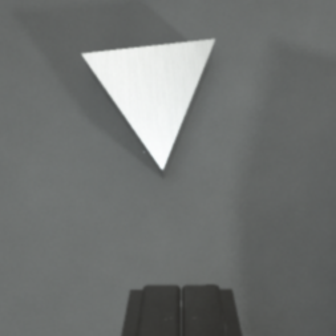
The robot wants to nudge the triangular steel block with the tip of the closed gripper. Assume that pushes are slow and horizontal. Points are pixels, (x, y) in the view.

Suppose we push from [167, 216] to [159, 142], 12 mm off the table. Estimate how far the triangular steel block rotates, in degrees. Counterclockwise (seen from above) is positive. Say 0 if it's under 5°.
0
